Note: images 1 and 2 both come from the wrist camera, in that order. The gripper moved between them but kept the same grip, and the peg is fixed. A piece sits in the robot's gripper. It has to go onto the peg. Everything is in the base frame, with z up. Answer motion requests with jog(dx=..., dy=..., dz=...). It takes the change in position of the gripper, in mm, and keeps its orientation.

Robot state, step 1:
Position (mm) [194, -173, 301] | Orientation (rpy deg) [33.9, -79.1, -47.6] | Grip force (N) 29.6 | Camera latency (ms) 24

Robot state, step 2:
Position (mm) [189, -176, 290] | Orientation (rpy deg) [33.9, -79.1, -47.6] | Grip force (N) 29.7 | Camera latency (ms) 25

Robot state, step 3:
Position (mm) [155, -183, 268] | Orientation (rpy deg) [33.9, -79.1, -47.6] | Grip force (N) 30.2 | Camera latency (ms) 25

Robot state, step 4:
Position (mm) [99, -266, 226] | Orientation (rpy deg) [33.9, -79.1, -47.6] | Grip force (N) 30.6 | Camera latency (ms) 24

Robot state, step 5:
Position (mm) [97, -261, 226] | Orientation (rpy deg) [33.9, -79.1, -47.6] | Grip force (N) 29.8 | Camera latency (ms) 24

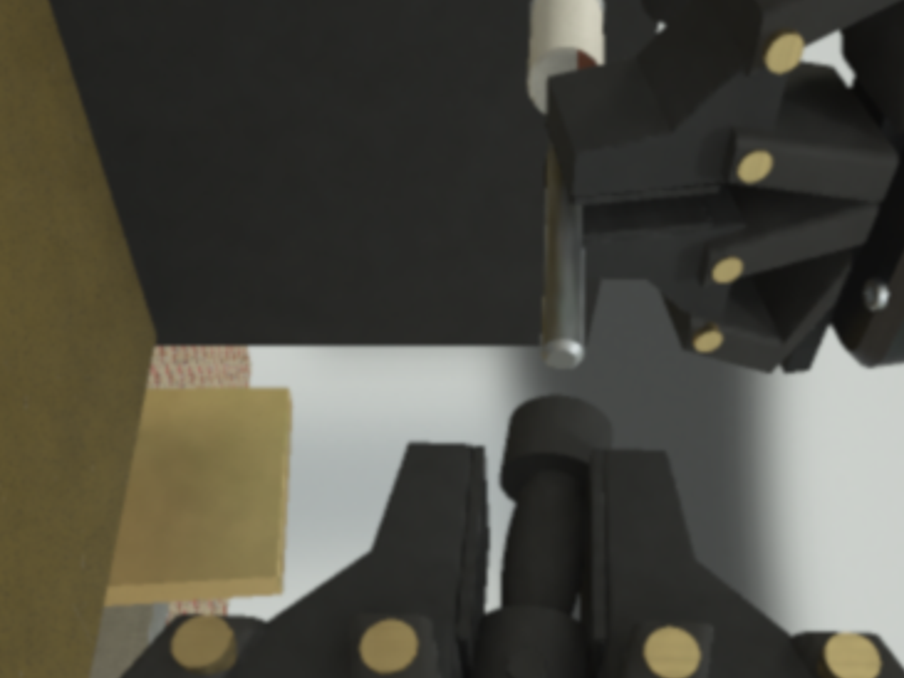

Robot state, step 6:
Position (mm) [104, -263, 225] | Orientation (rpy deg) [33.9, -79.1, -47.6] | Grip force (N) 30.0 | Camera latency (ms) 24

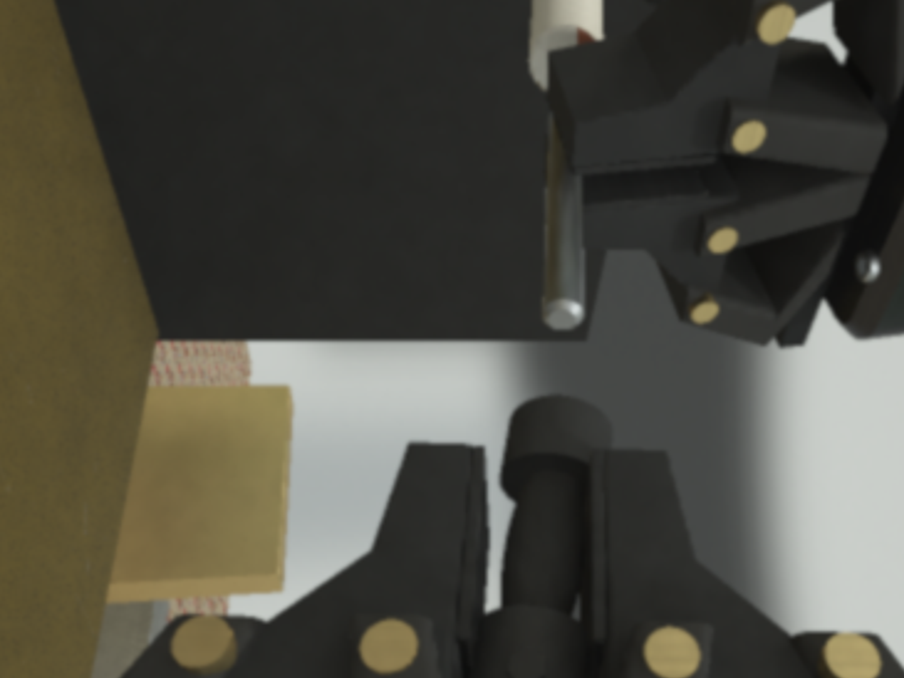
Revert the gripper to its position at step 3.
jog(dx=51, dy=80, dz=43)

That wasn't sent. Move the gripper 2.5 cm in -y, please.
jog(dx=0, dy=-25, dz=0)
